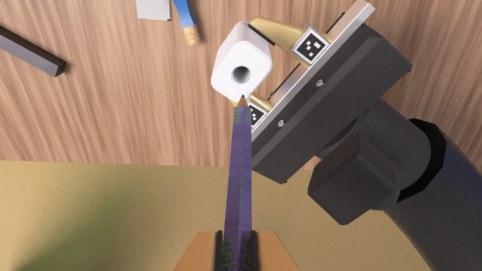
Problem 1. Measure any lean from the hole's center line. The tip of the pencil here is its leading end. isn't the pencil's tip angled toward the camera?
yes

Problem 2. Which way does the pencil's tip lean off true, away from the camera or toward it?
Toward

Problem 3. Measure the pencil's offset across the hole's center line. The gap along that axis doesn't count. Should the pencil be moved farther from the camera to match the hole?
No
